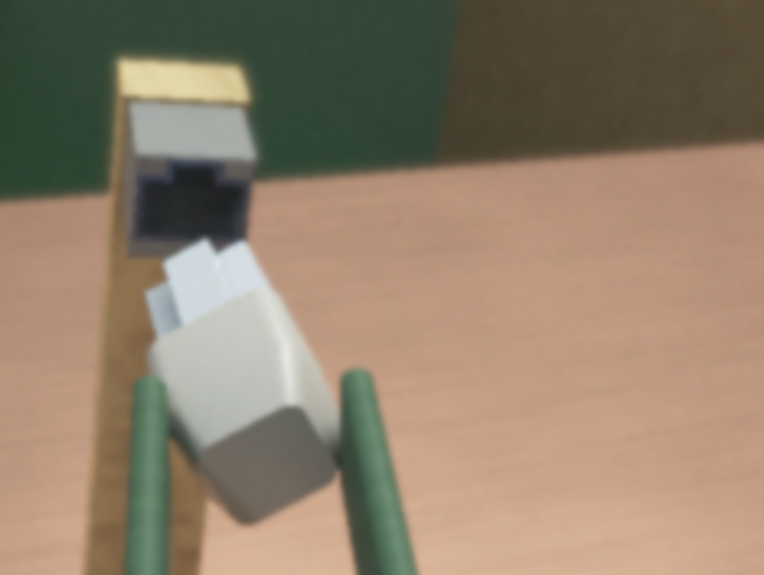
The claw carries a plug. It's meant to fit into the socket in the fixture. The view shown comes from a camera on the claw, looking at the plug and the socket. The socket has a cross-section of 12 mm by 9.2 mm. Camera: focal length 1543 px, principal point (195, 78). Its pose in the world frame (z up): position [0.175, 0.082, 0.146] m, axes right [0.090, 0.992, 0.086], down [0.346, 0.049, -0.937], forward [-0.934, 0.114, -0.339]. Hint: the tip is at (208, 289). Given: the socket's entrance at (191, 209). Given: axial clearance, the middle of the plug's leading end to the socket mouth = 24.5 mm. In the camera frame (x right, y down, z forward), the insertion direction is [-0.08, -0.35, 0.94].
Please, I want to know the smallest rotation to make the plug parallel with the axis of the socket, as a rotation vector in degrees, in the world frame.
[0, 0, -4]

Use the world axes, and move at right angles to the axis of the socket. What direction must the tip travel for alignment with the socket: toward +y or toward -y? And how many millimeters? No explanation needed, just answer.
+y, 0.3 mm

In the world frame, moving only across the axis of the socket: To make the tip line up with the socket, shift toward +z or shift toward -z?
-z

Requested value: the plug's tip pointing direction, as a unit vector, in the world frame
[-1.00, -0.06, 0.00]

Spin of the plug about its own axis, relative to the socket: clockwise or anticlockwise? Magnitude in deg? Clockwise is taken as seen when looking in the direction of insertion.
Anticlockwise, 32°

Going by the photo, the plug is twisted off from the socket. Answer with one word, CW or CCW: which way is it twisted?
CCW

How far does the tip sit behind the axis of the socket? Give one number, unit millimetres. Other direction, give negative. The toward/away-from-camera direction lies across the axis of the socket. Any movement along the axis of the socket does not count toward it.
-2.2

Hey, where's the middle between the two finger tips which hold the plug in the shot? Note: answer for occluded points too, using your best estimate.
(253, 432)

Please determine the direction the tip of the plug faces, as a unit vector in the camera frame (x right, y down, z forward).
[-0.15, -0.34, 0.93]

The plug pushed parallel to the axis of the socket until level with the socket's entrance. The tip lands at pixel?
(190, 193)

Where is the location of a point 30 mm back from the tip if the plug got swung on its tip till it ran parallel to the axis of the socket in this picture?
(238, 452)
